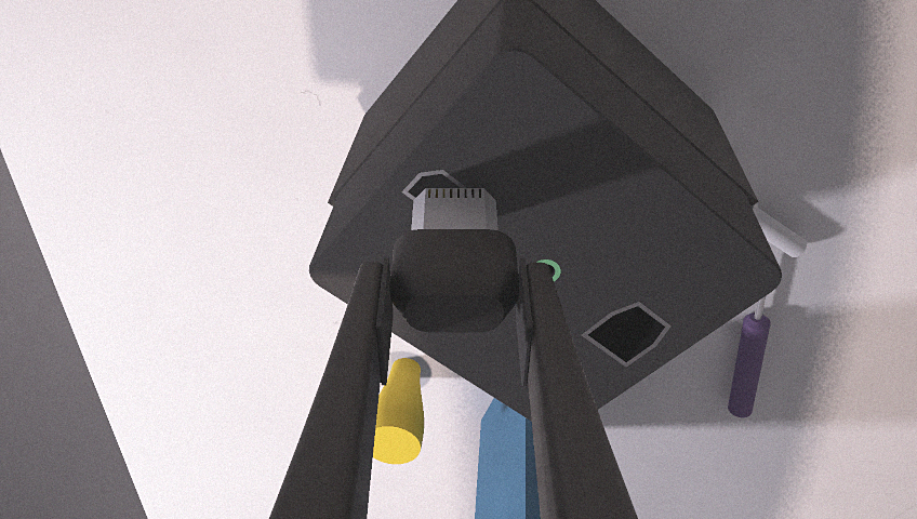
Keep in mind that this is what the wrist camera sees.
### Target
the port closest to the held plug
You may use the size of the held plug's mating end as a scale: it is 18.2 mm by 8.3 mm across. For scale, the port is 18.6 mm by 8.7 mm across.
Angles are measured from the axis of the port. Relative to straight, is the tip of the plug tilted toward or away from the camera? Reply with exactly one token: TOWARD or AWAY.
TOWARD

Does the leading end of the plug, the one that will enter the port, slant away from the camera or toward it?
toward

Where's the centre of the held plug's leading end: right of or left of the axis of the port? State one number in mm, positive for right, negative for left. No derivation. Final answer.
1

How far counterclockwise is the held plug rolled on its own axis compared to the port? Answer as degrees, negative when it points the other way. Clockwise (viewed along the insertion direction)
39

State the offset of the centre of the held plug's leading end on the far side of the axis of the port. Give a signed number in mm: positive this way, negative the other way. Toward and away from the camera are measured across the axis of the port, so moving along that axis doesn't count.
-1

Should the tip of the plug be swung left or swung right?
It should be swung right.

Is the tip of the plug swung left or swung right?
It's swung left.

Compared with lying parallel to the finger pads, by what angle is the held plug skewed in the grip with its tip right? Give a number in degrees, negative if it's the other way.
0
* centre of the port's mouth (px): [452, 203]
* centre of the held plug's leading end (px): [454, 202]
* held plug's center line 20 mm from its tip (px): [454, 260]
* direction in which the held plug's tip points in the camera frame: [0.00, -0.64, 0.77]
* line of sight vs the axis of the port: 32 degrees
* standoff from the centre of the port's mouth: 1 mm
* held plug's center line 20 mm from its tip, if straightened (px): [446, 255]
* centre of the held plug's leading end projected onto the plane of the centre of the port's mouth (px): [455, 200]
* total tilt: 6 degrees
